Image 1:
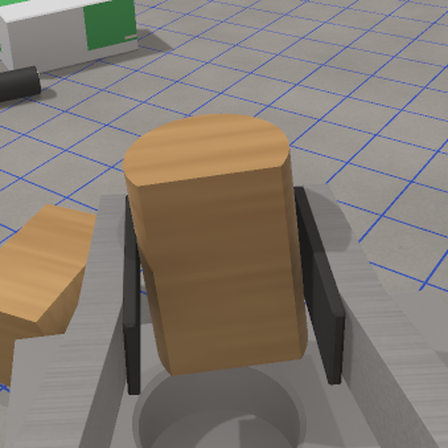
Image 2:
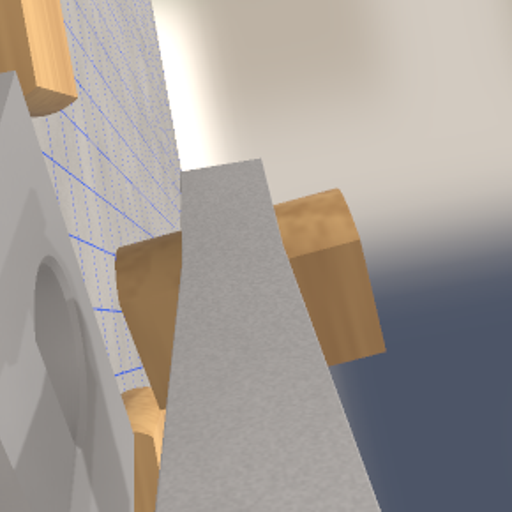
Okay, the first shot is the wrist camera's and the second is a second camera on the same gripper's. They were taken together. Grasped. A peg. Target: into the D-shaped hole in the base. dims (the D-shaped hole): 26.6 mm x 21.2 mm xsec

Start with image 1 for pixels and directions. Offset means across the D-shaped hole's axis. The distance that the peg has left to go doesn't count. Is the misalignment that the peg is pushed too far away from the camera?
Yes

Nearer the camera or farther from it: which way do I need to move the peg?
Nearer the camera.

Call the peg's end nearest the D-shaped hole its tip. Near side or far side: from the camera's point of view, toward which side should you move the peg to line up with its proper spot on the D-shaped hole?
Near side

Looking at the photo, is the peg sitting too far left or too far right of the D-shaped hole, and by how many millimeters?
Too far right, 3 mm

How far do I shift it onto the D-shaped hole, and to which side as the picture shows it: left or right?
3 mm to the left

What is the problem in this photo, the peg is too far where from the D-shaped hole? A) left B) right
B

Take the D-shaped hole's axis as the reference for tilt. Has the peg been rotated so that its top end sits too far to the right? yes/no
no

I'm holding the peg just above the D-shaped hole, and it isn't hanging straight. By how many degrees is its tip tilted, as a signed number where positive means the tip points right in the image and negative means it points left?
4°

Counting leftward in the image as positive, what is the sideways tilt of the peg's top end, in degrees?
4°

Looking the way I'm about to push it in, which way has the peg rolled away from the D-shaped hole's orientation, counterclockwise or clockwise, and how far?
Clockwise, 4°.
